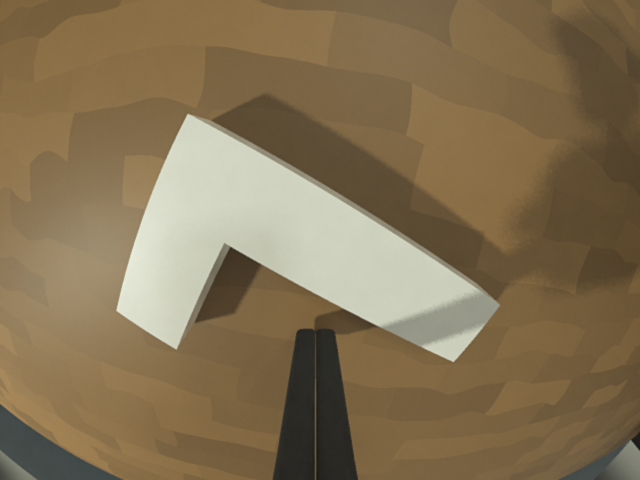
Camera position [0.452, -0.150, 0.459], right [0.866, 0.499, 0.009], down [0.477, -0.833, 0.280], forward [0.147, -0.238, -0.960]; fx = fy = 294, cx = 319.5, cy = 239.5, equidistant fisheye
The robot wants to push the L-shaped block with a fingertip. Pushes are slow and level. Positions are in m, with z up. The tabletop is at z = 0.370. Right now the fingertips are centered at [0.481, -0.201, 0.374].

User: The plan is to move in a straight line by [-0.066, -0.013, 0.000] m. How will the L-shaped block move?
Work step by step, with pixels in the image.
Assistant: The push goes from [315, 336] to [137, 274].
In the image, it goes mostly left.
The center of mass is at [287, 255]. Projected to the push's height, it's at [289, 251].
The push's line passes below the center of mass.
Pushing left, below the center of mass, turns it clockwise.
Answer: It slides, and turns clockwise by about 25° (seen from above).

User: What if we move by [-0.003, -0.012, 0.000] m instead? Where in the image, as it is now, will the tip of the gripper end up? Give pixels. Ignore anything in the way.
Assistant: [292, 356]

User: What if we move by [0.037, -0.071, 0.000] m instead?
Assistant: [309, 458]
